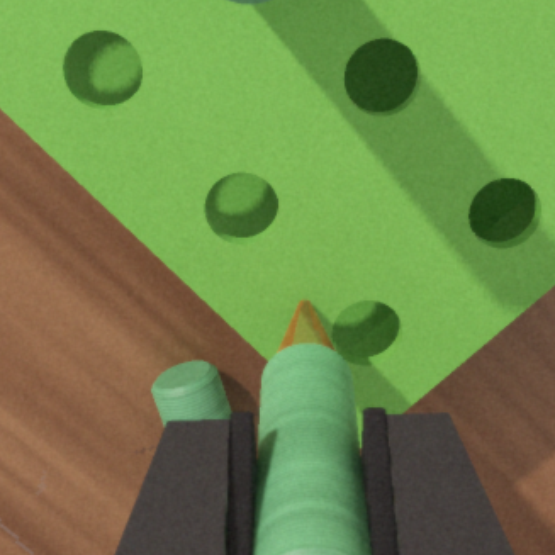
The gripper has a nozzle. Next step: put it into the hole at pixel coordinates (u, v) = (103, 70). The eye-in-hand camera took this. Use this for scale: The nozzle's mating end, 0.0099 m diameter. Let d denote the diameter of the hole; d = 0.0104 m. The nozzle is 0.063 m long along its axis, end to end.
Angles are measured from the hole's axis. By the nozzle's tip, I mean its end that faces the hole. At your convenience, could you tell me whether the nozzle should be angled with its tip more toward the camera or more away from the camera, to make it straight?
Away

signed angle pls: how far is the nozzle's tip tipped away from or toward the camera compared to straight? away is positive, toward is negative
-5°

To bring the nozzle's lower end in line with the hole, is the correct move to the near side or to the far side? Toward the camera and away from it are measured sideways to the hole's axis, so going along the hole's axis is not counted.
Near side

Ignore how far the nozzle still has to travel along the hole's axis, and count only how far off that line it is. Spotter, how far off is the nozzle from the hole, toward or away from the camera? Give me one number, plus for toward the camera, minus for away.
-29.9 mm

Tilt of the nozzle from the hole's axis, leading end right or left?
Right
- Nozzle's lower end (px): (304, 305)
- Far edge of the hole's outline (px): (100, 109)
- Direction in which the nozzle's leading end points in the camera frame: [-0.01, -0.43, 0.90]
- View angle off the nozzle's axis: 26°
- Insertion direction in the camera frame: [-0.06, -0.35, 0.93]

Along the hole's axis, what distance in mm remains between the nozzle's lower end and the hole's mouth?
Can't tell exactly when looking along the axis: about 0 to 7 mm. A side view would settle it.
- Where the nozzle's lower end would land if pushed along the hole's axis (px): (304, 304)
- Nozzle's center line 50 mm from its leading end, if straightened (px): (332, 485)
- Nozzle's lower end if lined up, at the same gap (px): (102, 70)
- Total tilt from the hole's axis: 5°
